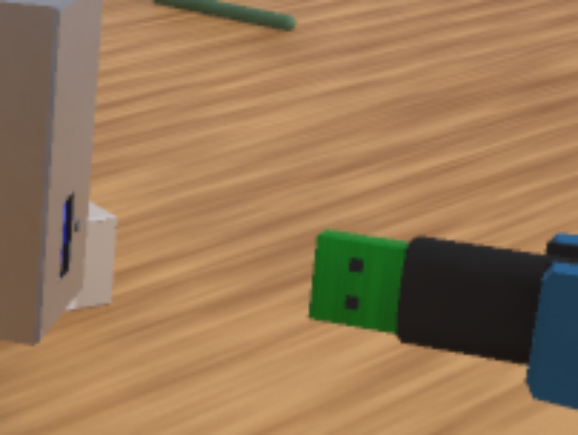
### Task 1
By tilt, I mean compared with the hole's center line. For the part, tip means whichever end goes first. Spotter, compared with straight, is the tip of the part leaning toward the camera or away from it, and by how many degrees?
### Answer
Away from the camera, 7°
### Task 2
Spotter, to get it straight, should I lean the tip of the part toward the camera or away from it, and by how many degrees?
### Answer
Toward the camera, 7°
